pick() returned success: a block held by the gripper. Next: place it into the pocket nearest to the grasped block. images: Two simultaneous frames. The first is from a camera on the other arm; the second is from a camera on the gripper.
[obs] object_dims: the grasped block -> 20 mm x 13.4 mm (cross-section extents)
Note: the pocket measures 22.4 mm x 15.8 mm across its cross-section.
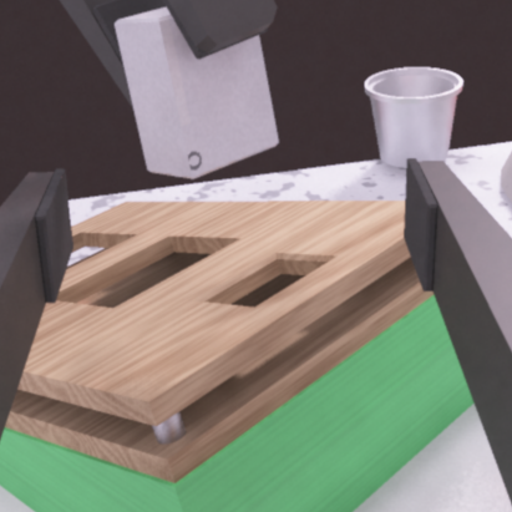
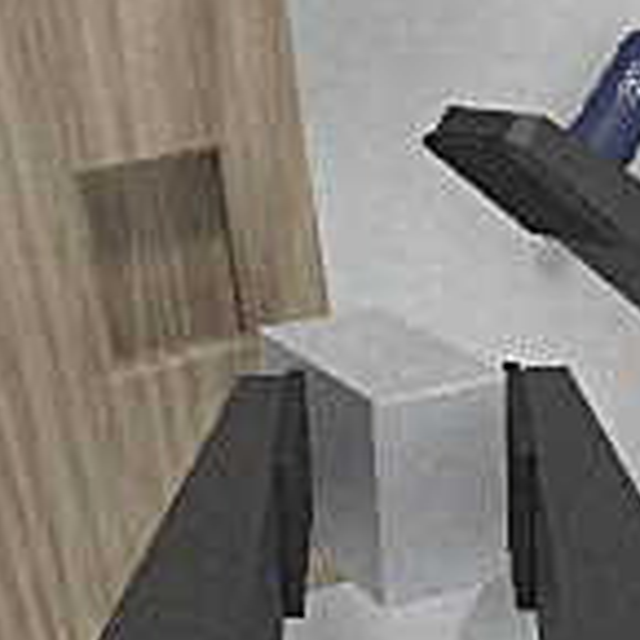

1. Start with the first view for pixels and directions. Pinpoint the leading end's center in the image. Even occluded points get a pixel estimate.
(214, 159)
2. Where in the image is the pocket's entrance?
(266, 278)
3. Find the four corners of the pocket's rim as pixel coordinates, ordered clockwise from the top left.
(199, 298), (275, 254), (331, 257), (254, 304)
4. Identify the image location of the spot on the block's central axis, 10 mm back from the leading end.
(203, 105)
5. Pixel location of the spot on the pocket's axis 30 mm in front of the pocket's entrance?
(225, 134)
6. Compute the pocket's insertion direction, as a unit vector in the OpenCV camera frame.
[0.26, 0.93, 0.24]
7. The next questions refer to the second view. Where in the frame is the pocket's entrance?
(169, 262)
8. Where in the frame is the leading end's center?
(322, 409)
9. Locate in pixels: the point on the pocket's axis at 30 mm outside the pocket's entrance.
(247, 336)
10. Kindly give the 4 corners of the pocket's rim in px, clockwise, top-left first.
(81, 180), (220, 151), (250, 339), (118, 371)
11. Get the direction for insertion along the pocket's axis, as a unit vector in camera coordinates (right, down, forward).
[-0.38, -0.33, 0.86]
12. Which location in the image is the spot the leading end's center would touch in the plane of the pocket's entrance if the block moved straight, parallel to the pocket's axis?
(242, 333)
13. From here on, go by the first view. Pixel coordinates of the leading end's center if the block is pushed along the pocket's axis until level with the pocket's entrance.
(254, 302)
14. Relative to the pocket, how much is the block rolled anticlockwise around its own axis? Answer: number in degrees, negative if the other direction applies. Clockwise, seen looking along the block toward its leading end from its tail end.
-5
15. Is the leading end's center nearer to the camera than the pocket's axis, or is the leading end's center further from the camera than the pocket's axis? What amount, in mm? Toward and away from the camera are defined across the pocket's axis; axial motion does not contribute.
12.0 mm nearer
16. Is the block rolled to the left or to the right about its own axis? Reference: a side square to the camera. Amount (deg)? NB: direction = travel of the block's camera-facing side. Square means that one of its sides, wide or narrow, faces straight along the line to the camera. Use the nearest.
36° right
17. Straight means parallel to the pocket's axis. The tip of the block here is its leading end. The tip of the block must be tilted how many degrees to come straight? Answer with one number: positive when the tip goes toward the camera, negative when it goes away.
+3°
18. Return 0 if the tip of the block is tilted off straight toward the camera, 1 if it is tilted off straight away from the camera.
1
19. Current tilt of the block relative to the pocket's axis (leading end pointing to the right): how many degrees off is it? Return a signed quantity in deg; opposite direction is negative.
-4
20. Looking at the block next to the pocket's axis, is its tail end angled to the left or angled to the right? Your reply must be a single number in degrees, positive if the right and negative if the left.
4
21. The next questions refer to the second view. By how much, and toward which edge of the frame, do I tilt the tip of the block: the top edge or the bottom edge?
2° toward the top edge
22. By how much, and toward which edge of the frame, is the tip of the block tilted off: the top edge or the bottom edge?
2° toward the bottom edge
